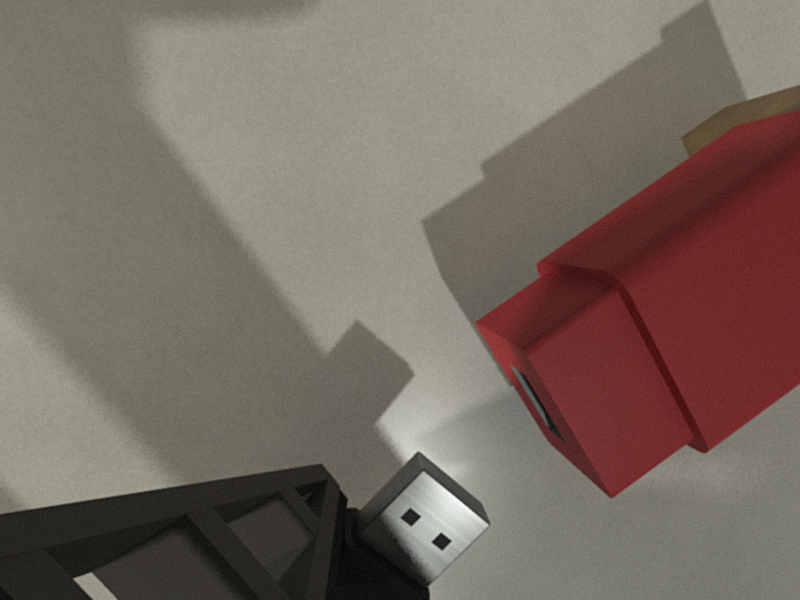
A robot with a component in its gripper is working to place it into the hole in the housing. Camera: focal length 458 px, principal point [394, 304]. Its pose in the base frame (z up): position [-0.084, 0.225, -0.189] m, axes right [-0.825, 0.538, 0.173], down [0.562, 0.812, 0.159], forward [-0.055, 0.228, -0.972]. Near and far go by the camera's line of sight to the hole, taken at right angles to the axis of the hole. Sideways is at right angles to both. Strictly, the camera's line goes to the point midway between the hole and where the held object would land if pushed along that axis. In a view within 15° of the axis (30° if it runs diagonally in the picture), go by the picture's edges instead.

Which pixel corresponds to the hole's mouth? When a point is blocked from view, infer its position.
[537, 403]
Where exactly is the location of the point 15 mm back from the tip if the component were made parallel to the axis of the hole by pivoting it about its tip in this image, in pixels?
[356, 556]
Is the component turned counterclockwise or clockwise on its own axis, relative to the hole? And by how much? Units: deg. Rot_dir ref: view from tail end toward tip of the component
2.2° counterclockwise
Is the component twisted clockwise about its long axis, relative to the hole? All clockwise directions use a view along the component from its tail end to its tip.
No
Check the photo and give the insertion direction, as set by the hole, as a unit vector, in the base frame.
[-1.00, 0.00, 0.00]
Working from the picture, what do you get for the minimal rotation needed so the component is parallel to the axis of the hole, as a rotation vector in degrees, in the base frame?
[0, -5, -14]
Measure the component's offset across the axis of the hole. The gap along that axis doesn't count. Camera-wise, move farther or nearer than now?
Farther
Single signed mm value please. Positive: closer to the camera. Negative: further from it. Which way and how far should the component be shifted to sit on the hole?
-3.5
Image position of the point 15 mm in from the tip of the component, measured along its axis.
[374, 567]
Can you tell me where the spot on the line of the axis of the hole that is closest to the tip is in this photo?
[445, 469]
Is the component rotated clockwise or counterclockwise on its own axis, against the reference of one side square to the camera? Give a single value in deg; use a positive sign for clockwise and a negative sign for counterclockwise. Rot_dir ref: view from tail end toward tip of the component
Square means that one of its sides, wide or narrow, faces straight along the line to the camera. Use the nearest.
31.4
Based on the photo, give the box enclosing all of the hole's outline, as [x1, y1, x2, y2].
[509, 364, 567, 444]
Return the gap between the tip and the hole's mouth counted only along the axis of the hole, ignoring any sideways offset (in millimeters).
15.5
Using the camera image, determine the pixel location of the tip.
[454, 486]
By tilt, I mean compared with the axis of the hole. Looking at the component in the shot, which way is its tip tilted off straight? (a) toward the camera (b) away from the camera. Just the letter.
a
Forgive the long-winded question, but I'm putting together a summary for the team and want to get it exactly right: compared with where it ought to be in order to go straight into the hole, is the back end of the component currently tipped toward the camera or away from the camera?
Away
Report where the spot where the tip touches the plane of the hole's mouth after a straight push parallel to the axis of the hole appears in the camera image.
[553, 416]
